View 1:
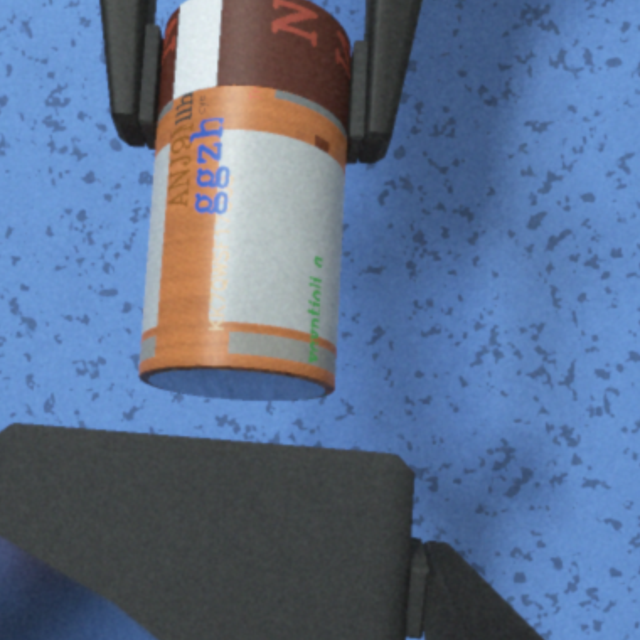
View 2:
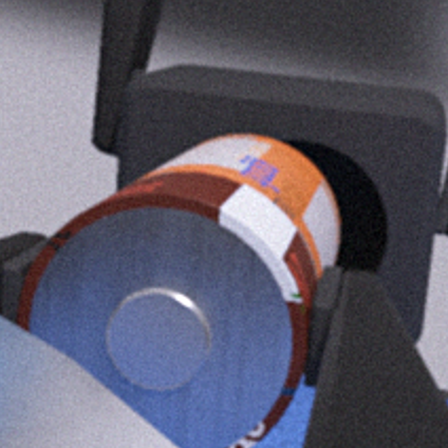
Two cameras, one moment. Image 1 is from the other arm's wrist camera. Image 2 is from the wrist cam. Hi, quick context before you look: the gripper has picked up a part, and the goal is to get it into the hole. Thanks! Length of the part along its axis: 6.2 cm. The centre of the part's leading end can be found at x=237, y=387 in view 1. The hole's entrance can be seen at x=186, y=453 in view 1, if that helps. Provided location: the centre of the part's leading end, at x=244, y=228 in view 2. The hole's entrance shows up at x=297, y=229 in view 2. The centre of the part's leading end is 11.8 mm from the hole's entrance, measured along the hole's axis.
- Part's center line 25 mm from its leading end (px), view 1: x=246, y=244
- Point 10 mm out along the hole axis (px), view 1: x=191, y=395
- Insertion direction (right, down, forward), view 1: [-0.08, 0.99, -0.14]
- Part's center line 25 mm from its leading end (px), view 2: x=218, y=262
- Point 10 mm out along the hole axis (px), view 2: x=289, y=242
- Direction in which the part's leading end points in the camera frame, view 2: [0.06, -0.15, 0.99]
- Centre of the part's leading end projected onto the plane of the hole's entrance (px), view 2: x=256, y=214
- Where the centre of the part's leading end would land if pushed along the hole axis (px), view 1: x=231, y=456
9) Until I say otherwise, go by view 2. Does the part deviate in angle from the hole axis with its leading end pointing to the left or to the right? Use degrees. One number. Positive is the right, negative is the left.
-2
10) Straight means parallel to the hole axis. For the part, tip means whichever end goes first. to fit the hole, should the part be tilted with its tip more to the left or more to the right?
right
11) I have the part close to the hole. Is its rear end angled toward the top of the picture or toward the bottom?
Top
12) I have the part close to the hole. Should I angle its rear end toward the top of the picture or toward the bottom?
Bottom
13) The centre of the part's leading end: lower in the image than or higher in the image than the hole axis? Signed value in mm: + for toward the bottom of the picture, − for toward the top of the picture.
-2.8
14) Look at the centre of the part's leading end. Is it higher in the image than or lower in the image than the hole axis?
Higher
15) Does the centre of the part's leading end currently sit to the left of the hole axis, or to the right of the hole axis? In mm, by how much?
Left, 7.5 mm
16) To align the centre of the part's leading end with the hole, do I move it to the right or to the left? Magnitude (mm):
Right, 7.5 mm
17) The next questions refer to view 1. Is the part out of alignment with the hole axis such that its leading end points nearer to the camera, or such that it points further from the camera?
Further
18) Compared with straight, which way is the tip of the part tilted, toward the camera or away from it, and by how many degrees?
Away from the camera, 2°
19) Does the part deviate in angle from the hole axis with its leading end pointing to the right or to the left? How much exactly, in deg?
Right, 2 degrees
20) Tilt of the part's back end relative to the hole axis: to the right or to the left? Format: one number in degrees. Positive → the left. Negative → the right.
2
